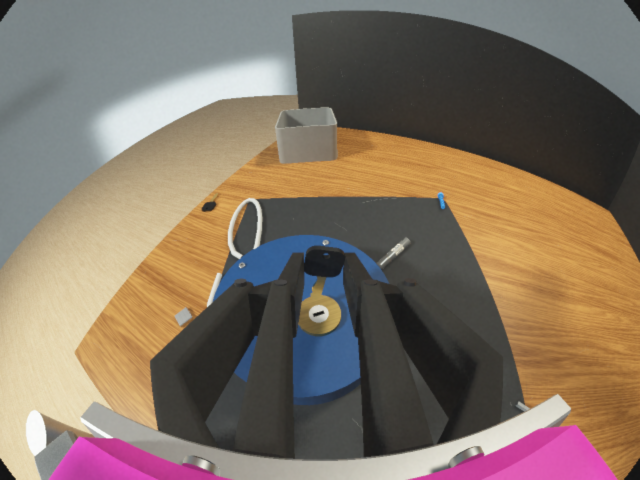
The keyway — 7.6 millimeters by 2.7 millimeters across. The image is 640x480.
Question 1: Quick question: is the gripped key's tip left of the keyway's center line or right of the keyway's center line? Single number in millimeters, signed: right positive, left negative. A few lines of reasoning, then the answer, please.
Tip at [314, 298], keyway at [318, 313]
Gap along the axis ≈ 8.7 mm
Pushed straight in, it lands at [315, 304]
Its miss has a component of 2.5 px left
Scale that way ≈ 1.53 px/mm
Offset = 2.5 / 1.53 = 1.6 mm
=> -1.6
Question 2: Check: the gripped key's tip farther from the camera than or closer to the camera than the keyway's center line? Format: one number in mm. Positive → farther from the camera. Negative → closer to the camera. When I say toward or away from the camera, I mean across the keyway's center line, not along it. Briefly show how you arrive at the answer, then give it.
Tip at [314, 298], keyway at [318, 313]
Gap along the axis ≈ 8.7 mm
Pushed straight in, it lands at [315, 304]
Its miss has a component of 9.3 px farther from the camera
Scale that way ≈ 1.33 px/mm
Offset = 9.3 / 1.33 = 7.0 mm
=> 7.0
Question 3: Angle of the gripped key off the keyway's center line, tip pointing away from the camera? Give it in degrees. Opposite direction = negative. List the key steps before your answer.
Tip at [314, 298]
30 mm back along its center line: [322, 266]
If it were straight, that would be at [311, 269]
The difference has a component of 2.2 px farther from the camera
At about 1.46 px/mm, that's 2.2 / 1.46 = 1.5 mm
Its top leans asin(1.5 / 30) = 3° that way, so its tip points closer to the camera
=> -3
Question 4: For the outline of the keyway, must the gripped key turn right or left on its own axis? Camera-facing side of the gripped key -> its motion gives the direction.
right
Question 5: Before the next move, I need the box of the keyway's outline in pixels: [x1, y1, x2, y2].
[312, 310, 324, 317]
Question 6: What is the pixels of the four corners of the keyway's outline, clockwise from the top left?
[312, 313], [323, 310], [324, 313], [313, 317]
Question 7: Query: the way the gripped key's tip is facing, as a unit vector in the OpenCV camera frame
[-0.17, 0.74, 0.65]
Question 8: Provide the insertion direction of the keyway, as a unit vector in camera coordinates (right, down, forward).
[0.04, 0.70, 0.71]
